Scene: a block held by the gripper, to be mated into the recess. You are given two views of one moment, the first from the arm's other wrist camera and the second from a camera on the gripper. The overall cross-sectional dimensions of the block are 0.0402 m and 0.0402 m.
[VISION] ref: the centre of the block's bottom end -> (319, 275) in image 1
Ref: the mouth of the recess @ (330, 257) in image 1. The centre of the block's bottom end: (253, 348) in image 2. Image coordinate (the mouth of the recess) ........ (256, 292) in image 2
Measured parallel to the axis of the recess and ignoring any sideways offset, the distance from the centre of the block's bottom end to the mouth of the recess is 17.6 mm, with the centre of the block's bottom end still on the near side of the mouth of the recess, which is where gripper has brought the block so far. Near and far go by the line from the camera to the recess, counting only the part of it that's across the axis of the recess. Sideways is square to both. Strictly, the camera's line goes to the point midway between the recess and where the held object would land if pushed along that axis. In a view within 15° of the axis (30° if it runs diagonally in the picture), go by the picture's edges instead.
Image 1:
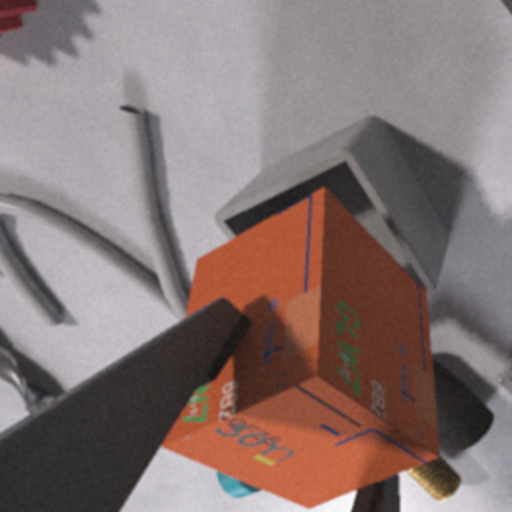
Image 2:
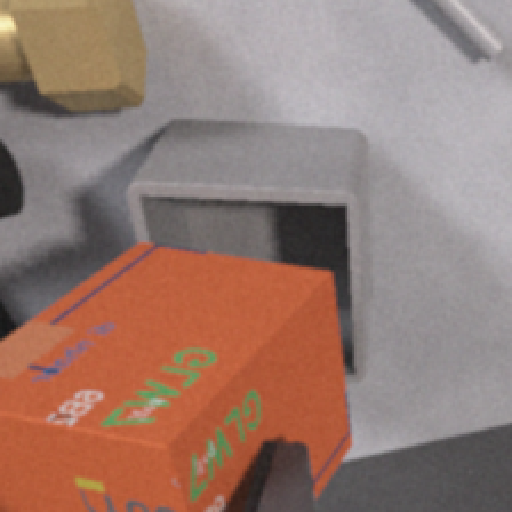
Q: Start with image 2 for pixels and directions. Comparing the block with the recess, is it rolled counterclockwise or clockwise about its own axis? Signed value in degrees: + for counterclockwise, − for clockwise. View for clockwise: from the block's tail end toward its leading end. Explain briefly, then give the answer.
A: Across its leading end, its midline runs from (166, 332) to (344, 364)
Matched to the recess, that would run from (165, 328) to (344, 368)
So it's rolled about 3° counterclockwise
Final answer: +3
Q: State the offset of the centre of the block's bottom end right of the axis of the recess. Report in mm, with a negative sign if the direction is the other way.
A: +2.3
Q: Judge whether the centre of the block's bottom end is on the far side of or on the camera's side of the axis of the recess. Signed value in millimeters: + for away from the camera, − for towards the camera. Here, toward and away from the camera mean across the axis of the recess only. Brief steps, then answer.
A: Image 2: leading end at (253, 348), recess at (256, 292)
Image 1: leading end at (319, 275), recess at (330, 257)
Let g be the gap along the axis, d the offset away from image 2's camera, and s the offset to the right in image 2
s ≈ 2.3 mm
In image 2 it looks 10.9 mm out along the axis: 0.5 g + 0.87 d - 0.01 s = 10.9
In image 1 it looks 5.8 mm out along the axis: 0.5 g - 0.6 d - 0.63 s = 5.8
Solving: g = 17.5 mm, d = 2.5 mm
Final answer: +2.5
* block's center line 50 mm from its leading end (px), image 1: (313, 430)
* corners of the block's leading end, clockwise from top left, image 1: (196, 258), (324, 185), (426, 291), (316, 345)
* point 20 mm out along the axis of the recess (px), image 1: (310, 288)
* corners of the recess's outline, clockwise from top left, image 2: (139, 195), (347, 205), (355, 374), (176, 370)
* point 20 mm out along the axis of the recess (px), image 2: (242, 340)
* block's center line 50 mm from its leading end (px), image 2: (107, 500)
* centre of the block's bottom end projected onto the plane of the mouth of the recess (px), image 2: (264, 306)
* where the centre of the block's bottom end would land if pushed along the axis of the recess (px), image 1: (336, 249)
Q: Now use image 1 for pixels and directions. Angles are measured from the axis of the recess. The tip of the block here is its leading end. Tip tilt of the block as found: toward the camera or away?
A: As found, the tip is tilted 9° toward the camera.
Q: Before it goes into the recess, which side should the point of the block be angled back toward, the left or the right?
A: It should be angled back toward the right.
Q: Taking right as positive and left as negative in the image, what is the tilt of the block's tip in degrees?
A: -18°
